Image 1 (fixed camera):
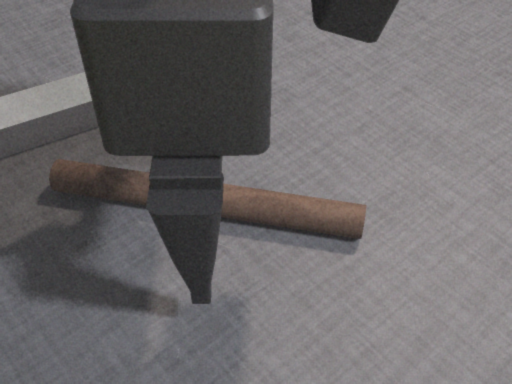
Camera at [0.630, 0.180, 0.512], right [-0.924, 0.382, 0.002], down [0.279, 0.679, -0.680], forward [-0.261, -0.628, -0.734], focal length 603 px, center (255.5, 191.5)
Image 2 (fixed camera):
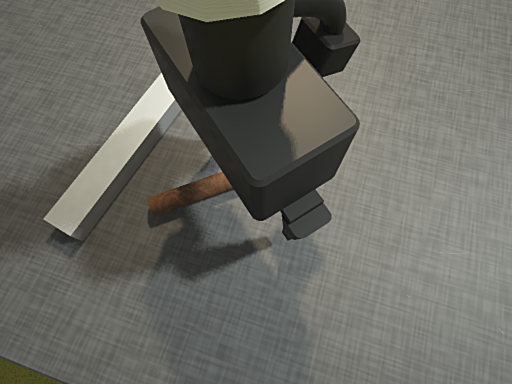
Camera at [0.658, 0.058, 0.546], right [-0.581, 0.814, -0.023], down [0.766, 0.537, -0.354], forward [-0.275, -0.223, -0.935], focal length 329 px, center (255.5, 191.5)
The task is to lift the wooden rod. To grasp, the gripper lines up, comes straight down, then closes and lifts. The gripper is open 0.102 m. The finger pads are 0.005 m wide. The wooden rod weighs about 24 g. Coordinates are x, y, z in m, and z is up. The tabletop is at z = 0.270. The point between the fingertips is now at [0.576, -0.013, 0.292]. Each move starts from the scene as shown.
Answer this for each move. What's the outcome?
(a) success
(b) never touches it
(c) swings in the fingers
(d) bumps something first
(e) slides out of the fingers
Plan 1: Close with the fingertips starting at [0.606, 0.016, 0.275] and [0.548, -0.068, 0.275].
a
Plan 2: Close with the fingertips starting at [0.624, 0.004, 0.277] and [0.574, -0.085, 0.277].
a
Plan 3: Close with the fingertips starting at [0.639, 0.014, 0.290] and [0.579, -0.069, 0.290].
b
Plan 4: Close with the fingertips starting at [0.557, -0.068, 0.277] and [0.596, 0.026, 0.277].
a
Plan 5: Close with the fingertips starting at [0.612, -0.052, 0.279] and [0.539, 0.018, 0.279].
d
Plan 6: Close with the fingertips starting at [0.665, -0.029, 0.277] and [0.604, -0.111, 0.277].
d
